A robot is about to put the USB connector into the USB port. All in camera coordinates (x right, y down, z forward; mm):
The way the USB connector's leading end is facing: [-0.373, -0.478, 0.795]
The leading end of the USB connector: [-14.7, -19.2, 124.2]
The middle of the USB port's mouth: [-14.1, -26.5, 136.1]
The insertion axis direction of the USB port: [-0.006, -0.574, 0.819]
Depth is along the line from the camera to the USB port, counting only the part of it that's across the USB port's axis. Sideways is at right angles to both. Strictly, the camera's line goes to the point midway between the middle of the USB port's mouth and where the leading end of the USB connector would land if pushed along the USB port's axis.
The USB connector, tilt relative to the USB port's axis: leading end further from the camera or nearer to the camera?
further
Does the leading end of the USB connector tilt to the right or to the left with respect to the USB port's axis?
left
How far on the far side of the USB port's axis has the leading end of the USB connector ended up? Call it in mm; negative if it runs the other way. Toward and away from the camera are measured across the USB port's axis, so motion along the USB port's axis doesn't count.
-1
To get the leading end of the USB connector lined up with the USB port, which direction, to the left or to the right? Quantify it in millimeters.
right, 1 mm
